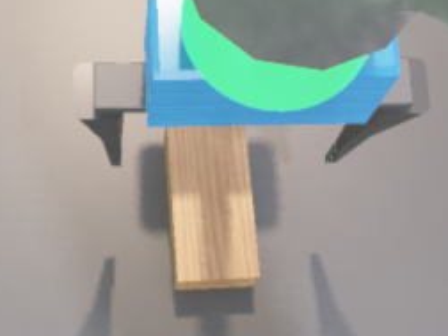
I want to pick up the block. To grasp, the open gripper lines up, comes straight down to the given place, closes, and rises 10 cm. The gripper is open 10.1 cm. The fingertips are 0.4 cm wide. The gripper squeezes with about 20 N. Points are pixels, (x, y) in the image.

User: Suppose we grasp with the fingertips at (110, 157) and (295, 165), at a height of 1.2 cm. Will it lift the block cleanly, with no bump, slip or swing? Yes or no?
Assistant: Yes
